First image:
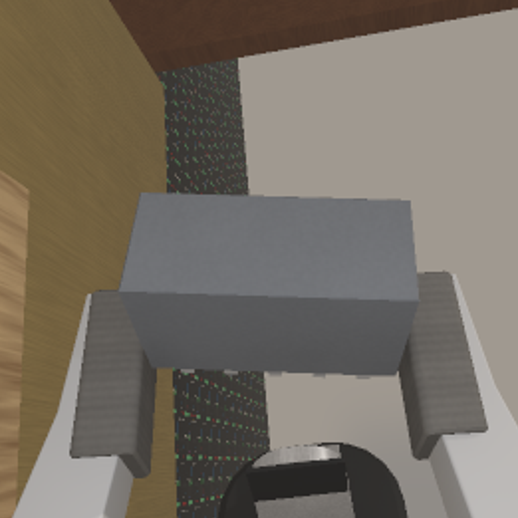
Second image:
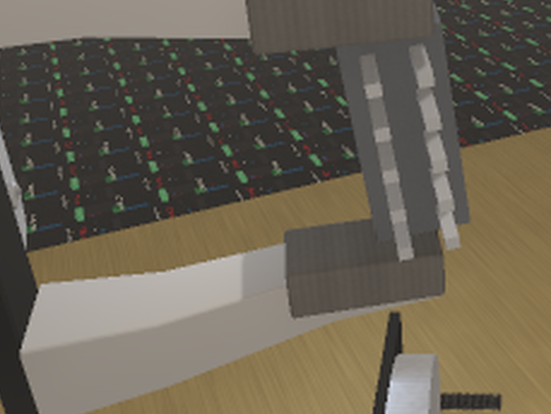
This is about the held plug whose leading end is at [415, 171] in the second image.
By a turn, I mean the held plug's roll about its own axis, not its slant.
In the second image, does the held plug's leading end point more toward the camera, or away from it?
toward

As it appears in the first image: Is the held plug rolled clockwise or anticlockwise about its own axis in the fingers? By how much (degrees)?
6° clockwise

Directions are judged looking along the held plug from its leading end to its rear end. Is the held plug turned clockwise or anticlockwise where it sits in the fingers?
anticlockwise

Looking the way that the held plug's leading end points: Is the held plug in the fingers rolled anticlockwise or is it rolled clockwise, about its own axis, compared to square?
clockwise
